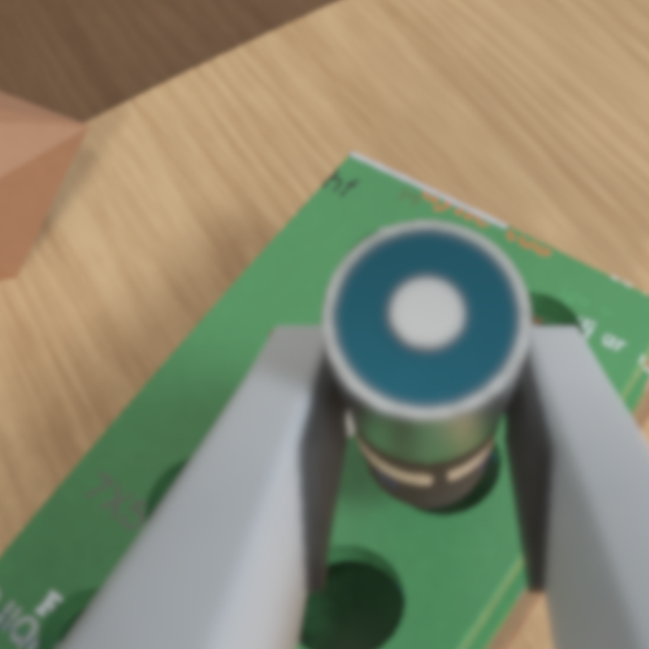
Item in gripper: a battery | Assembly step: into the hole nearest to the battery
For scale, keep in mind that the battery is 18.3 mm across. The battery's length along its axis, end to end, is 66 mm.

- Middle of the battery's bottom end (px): (425, 446)
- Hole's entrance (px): (443, 461)
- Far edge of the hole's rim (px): (441, 410)
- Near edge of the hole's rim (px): (445, 515)
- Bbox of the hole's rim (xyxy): [385, 410, 501, 515]
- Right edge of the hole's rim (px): (501, 459)
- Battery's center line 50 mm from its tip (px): (426, 360)
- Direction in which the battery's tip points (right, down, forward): [0.02, 0.31, 0.95]
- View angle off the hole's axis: 25°
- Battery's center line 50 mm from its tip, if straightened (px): (415, 240)
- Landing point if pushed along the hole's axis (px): (427, 484)
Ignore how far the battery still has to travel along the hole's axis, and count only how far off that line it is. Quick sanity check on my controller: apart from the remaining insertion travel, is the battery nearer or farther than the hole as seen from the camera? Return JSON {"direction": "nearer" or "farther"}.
{"direction": "nearer"}
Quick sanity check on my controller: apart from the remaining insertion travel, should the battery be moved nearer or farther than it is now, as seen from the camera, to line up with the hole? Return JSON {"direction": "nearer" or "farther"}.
{"direction": "farther"}
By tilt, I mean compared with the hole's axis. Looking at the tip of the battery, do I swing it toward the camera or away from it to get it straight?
Toward
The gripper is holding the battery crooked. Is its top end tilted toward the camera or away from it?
toward
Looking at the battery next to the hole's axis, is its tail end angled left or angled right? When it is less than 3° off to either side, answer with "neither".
neither
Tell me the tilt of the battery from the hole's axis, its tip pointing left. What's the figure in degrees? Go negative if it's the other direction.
1
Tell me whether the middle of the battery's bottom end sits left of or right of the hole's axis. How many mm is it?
Left, 2.6 mm
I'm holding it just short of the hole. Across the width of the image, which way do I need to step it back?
To the right.
